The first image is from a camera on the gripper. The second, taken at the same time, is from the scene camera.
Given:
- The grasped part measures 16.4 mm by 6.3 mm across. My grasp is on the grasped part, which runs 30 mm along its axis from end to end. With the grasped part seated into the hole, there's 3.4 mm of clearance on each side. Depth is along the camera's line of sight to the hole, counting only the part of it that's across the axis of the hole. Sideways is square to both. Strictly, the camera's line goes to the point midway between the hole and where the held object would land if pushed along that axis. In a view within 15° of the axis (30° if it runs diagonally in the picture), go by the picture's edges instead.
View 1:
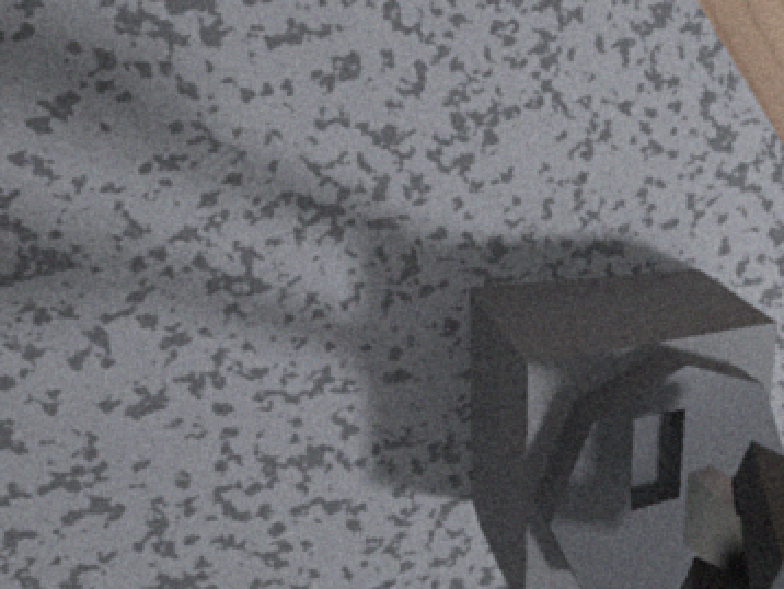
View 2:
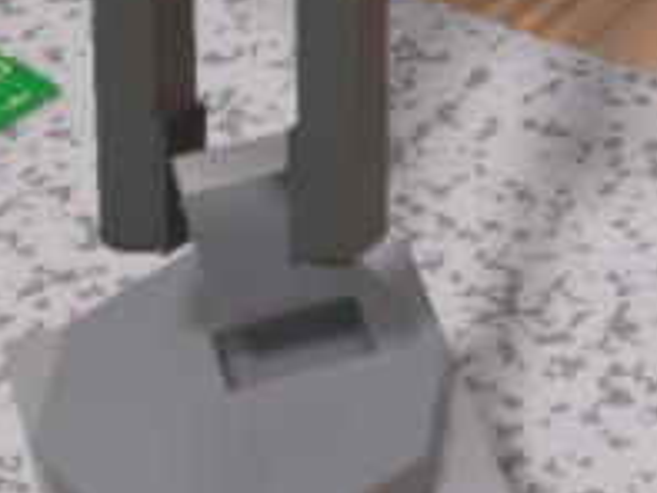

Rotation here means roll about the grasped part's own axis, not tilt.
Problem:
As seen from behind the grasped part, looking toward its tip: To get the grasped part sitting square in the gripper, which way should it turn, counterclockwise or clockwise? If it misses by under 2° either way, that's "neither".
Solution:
clockwise
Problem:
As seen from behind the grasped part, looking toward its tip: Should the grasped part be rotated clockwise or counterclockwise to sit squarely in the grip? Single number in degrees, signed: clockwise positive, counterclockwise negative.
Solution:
+25
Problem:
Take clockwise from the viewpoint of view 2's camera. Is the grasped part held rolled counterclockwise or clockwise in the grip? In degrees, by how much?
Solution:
25° counterclockwise
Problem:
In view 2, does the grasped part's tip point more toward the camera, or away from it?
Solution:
away
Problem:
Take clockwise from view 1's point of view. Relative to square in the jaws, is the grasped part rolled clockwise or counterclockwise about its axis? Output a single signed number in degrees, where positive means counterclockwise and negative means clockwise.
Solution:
+25
